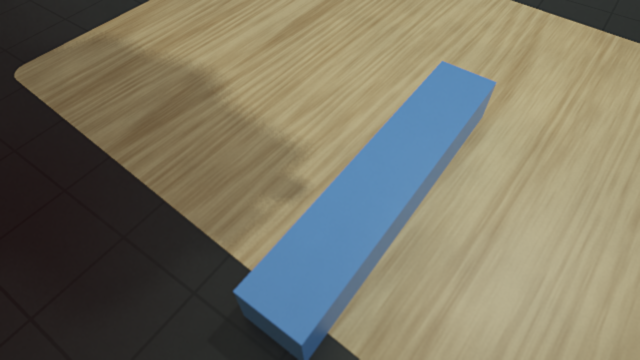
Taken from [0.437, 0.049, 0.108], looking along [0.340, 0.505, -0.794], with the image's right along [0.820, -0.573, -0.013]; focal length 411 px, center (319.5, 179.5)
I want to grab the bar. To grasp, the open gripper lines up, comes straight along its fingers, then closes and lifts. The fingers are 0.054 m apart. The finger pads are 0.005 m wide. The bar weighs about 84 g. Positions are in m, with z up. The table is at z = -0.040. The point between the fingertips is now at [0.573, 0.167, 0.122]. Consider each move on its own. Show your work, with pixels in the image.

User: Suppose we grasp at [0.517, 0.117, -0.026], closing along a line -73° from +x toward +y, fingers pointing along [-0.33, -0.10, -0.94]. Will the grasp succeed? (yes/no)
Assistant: Open fingertips: [336, 150] and [448, 215]
Their height above the table: 0.014 m
Way in: clear.
The fingers overlap it by 0.010 m from their tips.
Width at the pads: 0.027 m
Once gripped, the pads press on it head-on.
Weight: about 84 g
Center of mass: [386, 184]
The pads can hold that.
Answer: yes

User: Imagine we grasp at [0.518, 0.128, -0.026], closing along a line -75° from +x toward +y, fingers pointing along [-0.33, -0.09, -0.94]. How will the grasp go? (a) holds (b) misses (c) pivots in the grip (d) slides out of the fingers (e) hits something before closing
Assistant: Open fingertips: [324, 134] and [429, 197]
Their height above the table: 0.014 m
Way in: clear.
The fingers overlap it by 0.010 m from their tips.
Width at the pads: 0.028 m
Once gripped, the pads press on it head-on.
Weight: about 84 g
Center of mass: [386, 184]
The pads can hold that.
Answer: a

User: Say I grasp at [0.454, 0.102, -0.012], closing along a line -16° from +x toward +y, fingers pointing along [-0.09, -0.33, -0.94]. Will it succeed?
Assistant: Open fingertips: [186, 306] and [353, 252]
Their height above the table: 0.028 m
Way in: clear.
Between the pads: nothing. They close 0.005 m short of it.
Answer: No.

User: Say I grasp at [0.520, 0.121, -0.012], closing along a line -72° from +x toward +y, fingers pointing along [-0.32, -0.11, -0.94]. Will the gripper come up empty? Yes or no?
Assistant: Open fingertips: [335, 121] and [456, 183]
Their height above the table: 0.028 m
Way in: clear.
Between the pads: nothing. They close 0.005 m short of it.
Answer: Yes
